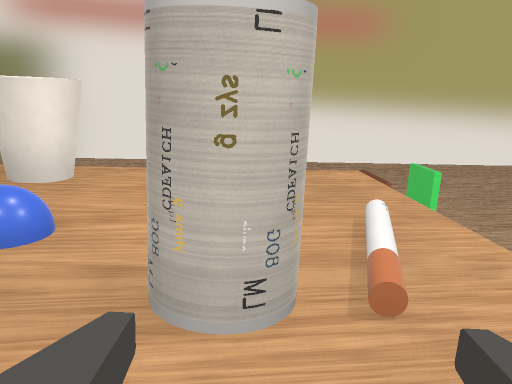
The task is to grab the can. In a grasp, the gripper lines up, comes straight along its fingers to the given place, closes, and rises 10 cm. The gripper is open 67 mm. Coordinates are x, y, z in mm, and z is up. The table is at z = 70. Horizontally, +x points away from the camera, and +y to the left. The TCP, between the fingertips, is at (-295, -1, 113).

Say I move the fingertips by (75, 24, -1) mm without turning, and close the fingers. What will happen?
It slips out as the fingers close.
